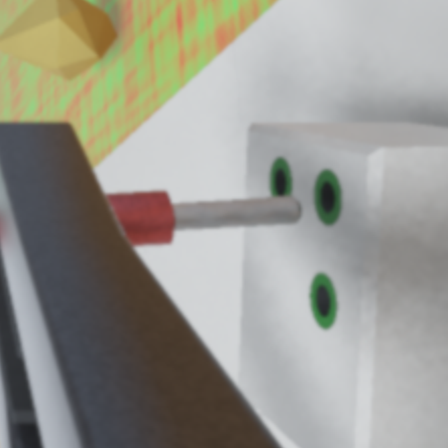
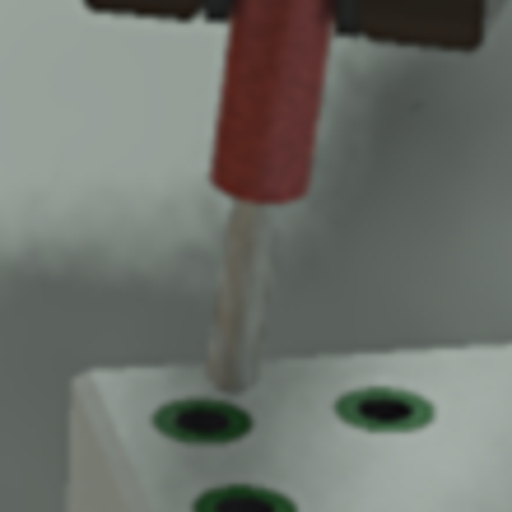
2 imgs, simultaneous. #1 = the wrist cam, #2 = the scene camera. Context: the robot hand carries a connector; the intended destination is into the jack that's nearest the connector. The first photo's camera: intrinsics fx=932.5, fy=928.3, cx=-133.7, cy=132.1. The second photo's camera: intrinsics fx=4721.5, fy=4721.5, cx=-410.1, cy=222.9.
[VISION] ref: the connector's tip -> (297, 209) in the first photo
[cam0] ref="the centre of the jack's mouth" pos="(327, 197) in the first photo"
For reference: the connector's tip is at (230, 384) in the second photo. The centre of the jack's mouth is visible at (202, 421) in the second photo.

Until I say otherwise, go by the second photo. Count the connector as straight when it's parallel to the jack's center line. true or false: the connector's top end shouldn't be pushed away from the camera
false

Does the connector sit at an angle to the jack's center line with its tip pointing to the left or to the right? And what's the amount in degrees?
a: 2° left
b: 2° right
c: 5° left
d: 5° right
c
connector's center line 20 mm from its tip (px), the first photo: (152, 218)
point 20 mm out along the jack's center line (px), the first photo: (183, 197)
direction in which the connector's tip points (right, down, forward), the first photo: [1.00, -0.06, -0.06]
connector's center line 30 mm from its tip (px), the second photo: (278, 40)
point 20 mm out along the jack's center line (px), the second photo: (212, 191)
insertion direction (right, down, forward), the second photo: [0.02, 0.91, 0.42]
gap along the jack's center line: 4 mm
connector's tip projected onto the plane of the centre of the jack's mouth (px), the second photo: (228, 425)
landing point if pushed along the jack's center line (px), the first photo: (323, 209)
